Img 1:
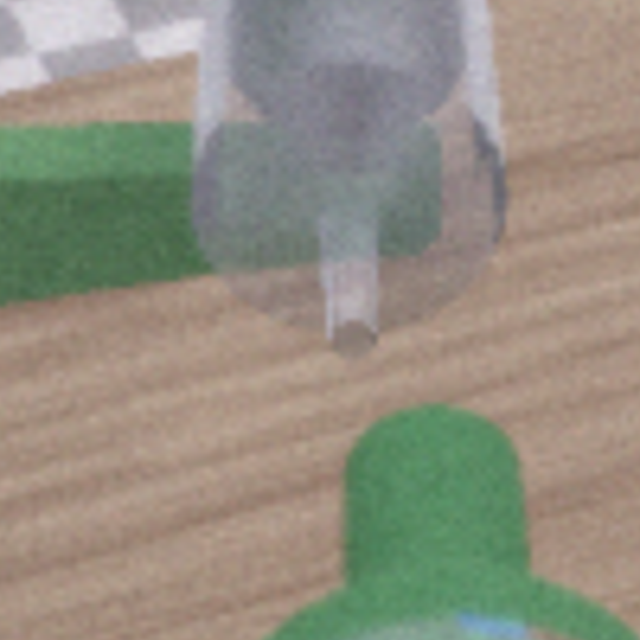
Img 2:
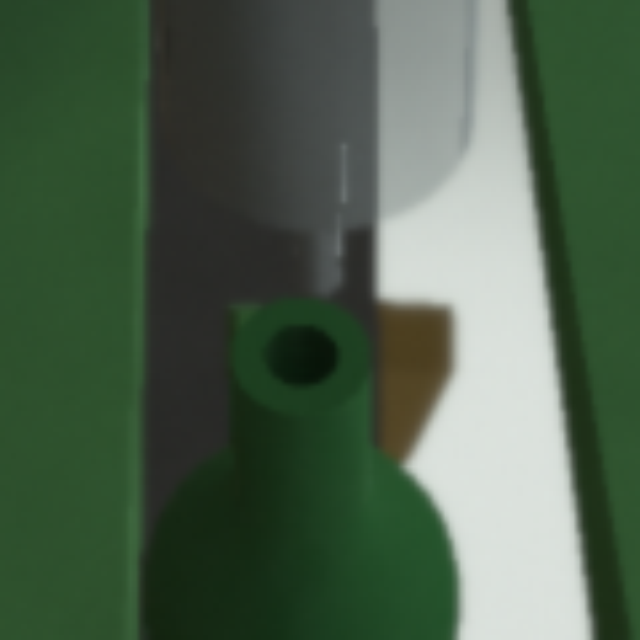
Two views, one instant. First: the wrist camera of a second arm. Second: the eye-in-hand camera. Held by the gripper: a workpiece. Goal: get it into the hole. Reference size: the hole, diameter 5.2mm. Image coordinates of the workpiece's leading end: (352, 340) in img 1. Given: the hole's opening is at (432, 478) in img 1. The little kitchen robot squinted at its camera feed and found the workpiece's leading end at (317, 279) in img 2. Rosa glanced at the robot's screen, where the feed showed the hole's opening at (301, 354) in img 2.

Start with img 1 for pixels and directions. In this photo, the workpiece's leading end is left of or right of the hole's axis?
left
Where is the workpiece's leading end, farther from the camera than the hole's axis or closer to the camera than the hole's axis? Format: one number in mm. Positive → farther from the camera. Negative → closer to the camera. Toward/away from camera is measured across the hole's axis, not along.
-1.0
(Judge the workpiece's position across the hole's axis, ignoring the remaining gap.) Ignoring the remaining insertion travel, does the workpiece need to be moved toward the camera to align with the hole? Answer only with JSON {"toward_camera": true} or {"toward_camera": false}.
{"toward_camera": false}
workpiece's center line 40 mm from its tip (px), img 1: (345, 24)
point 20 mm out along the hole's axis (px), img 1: (420, 285)
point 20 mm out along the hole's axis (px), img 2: (300, 152)
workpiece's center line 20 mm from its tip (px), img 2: (317, 59)
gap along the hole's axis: 12.6 mm
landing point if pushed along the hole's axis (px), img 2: (317, 405)
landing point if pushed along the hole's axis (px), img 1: (355, 466)
